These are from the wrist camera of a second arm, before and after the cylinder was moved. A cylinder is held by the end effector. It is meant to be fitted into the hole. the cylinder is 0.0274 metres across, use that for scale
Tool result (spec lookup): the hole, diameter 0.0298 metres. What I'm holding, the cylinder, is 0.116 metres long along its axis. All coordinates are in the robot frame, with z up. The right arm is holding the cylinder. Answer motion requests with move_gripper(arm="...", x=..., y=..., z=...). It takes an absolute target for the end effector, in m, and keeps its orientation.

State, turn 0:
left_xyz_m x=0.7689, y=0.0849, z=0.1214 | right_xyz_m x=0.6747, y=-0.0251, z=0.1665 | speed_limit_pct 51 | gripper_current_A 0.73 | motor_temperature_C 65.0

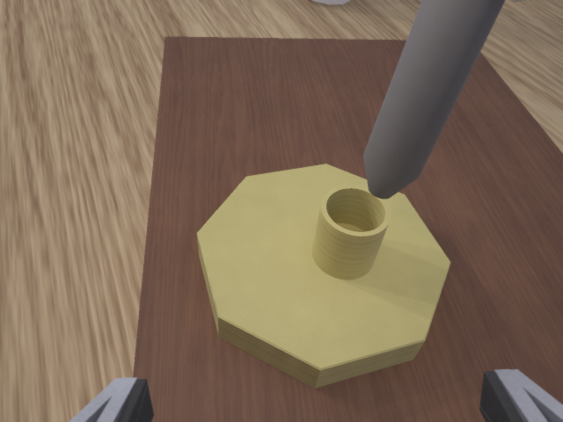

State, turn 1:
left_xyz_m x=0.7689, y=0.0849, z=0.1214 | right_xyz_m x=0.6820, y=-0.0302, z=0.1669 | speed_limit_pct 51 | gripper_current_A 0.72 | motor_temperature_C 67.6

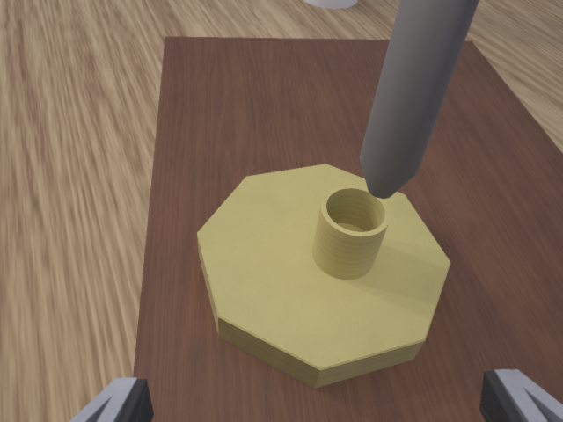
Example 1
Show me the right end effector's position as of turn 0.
x=0.6747, y=-0.0251, z=0.1665

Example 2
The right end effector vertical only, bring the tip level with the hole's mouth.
move_gripper(arm="right", x=0.6820, y=-0.0302, z=0.1544)

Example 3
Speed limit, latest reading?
51%

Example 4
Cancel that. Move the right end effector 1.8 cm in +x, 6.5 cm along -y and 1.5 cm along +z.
move_gripper(arm="right", x=0.7000, y=-0.0952, z=0.1819)
